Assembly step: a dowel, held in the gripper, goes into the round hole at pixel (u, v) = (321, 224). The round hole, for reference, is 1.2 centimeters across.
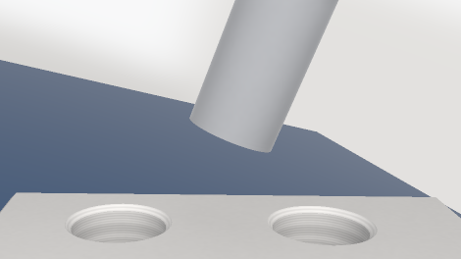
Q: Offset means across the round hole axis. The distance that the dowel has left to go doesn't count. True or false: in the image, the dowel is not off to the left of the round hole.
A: False
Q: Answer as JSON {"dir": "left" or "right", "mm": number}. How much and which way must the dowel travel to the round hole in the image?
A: {"dir": "right", "mm": 11.8}
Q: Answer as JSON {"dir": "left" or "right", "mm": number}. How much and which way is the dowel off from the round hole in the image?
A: {"dir": "left", "mm": 11.8}
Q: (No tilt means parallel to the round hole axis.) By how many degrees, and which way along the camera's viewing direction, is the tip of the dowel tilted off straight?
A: 4.4° toward the camera
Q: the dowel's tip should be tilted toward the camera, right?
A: no
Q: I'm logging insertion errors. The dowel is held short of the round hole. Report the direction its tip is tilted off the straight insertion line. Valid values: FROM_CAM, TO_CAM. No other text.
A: TO_CAM
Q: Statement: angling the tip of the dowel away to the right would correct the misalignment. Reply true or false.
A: true
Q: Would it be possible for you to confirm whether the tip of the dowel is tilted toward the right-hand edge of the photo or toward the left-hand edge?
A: It is tilted toward the left-hand edge.
